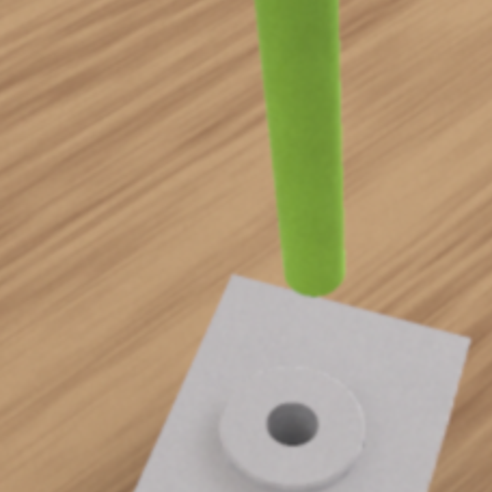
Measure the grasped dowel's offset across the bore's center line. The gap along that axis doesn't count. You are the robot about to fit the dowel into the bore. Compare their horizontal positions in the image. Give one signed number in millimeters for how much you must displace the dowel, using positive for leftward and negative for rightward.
+1.3 mm
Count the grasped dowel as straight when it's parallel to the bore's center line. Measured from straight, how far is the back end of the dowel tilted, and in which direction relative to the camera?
7°, toward the camera
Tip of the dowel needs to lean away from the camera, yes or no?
No
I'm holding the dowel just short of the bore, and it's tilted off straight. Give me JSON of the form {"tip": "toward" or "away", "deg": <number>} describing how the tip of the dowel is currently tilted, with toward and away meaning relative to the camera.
{"tip": "away", "deg": 7}
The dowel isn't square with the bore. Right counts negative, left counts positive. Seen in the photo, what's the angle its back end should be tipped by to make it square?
-5°
